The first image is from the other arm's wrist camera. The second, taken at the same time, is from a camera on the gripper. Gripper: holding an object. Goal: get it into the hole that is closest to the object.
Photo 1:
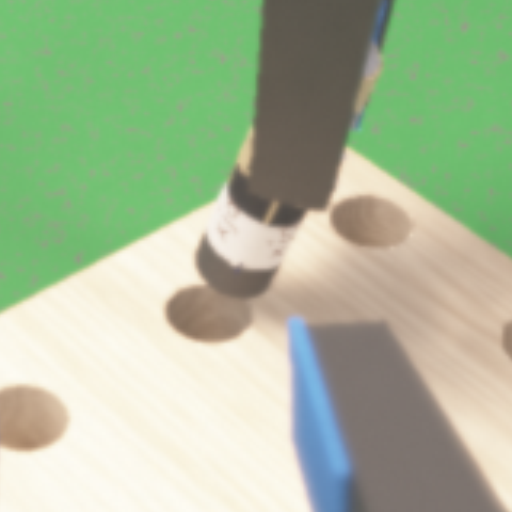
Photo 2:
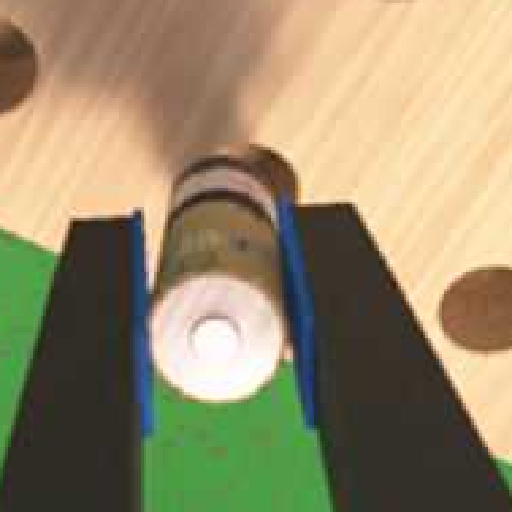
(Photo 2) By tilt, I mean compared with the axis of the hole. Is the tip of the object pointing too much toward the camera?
No
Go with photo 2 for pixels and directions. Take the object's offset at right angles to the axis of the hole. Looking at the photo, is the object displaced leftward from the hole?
Yes
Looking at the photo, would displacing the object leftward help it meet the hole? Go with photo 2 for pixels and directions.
No
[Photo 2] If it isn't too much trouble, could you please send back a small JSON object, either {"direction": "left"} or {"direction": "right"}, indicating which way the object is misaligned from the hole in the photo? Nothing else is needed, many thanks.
{"direction": "left"}
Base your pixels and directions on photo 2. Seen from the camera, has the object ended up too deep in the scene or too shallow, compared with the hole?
Too shallow
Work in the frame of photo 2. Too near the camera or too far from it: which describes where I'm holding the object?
Too near the camera.
